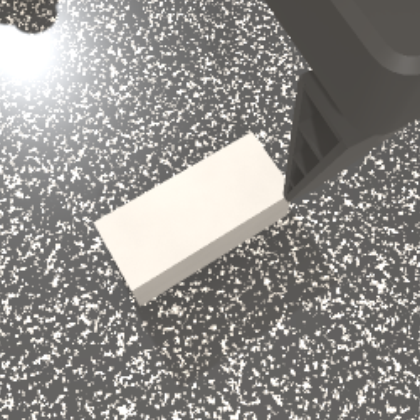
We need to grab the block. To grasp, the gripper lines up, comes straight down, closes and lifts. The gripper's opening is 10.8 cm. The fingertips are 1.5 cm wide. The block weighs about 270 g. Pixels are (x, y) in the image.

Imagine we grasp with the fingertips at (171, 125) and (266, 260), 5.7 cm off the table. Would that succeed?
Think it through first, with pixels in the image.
Way in: clear.
Between the pads: nothing. They close 0.6 cm short of it.
Answer: No.
